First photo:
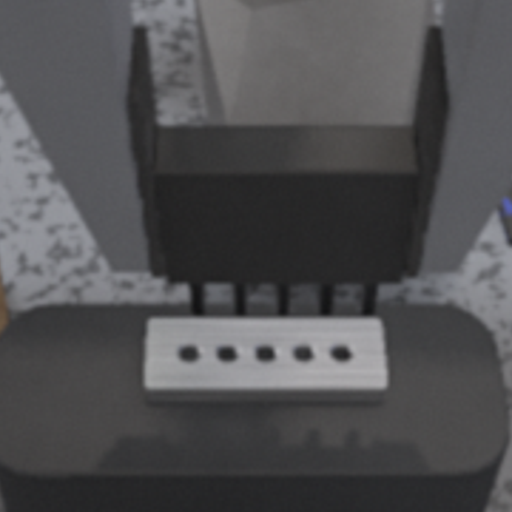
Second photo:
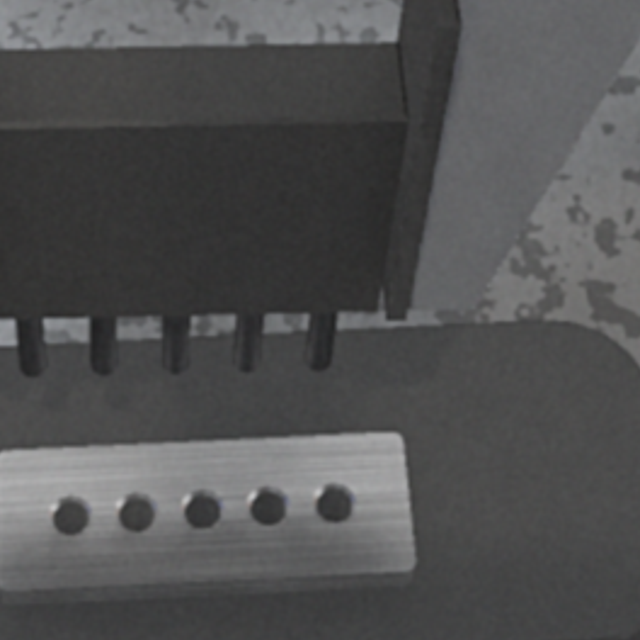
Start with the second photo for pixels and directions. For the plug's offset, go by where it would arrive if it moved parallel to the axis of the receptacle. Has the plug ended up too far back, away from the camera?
Yes

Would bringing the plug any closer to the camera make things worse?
No

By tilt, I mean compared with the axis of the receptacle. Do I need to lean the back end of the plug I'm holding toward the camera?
Yes.

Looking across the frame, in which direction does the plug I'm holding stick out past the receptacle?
To the left.

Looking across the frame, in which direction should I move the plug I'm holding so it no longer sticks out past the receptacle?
To the right.
